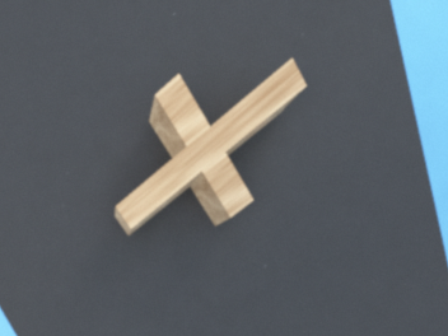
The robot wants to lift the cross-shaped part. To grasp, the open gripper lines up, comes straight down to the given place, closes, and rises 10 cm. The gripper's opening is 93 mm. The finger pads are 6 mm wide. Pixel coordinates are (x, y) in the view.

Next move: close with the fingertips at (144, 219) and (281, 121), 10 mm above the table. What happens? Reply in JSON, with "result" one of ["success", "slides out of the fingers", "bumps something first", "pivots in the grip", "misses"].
{"result": "bumps something first"}
